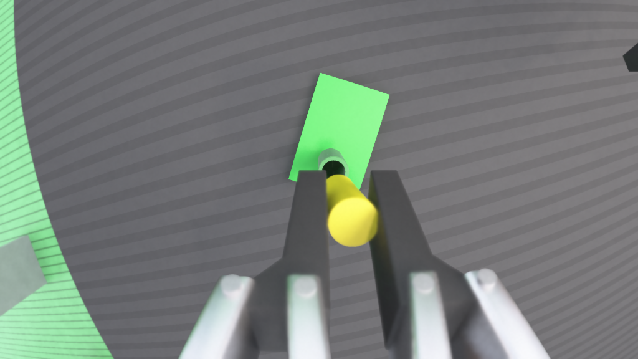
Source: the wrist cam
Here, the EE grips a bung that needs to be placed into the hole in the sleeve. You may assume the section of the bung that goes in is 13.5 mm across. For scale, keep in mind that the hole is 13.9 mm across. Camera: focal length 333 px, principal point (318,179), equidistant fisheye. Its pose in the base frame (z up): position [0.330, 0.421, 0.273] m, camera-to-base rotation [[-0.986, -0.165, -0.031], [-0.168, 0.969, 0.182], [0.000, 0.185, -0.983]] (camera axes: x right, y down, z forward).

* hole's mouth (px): (333,172)
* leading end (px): (338,190)
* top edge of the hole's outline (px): (333,160)
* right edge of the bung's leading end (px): (353,189)
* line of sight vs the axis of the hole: 10 degrees
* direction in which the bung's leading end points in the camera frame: [-0.04, -0.18, 0.98]
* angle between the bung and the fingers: 24 degrees
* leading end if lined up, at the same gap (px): (340,196)
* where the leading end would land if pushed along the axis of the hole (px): (332,167)

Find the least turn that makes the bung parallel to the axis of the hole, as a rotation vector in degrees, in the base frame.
[-1, 3, 0]

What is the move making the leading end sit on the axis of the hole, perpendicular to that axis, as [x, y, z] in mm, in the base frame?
[-1.2, 2.6, 0.0]

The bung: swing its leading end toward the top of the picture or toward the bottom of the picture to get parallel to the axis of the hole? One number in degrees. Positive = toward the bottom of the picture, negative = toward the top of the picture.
0

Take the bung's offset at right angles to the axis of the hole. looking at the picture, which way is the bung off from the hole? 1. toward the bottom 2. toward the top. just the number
2

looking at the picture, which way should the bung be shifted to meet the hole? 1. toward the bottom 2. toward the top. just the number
1

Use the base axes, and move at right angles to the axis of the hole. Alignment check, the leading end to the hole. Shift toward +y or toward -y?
+y

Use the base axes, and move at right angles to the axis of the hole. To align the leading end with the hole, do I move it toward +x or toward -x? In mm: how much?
-x, 1 mm
